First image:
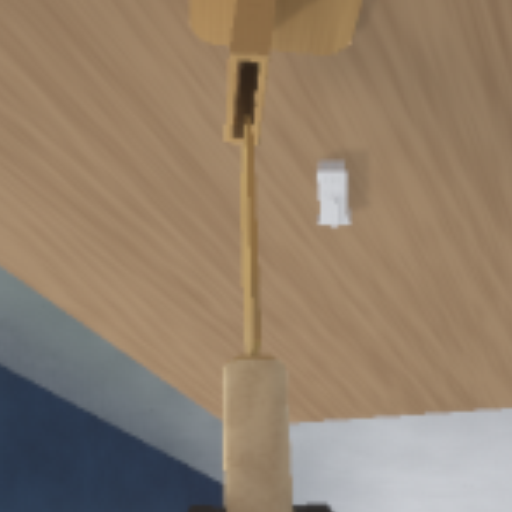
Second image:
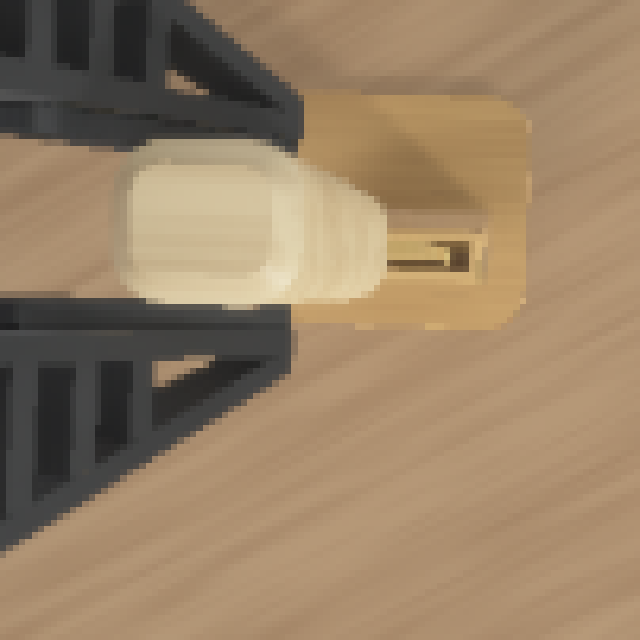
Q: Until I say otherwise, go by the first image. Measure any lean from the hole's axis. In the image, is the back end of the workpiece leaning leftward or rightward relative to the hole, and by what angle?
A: Rightward, 7°
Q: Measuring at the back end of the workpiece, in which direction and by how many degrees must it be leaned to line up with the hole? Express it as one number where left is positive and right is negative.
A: +7°
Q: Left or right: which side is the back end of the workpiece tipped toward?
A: Right
